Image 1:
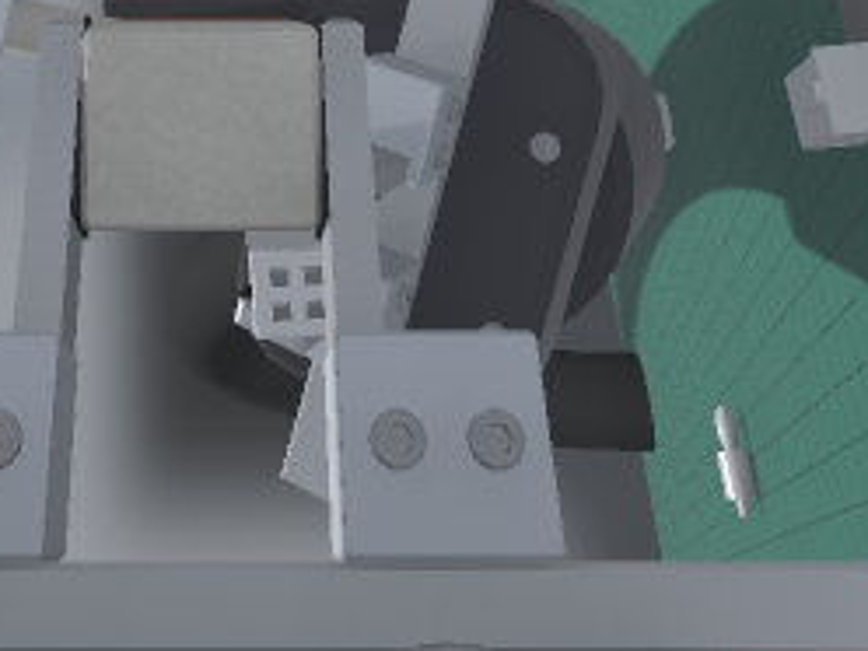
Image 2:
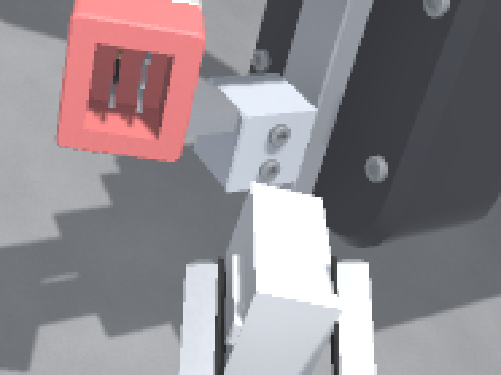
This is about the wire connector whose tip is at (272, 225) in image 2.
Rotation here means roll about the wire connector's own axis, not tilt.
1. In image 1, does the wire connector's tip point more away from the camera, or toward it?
toward

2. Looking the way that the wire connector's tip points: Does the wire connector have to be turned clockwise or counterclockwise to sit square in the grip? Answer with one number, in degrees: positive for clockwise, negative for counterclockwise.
-19

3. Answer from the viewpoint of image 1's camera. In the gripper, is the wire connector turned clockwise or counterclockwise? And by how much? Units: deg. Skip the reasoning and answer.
counterclockwise, 19°

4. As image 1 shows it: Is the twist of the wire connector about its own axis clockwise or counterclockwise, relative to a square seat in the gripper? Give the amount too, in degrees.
counterclockwise, 19°
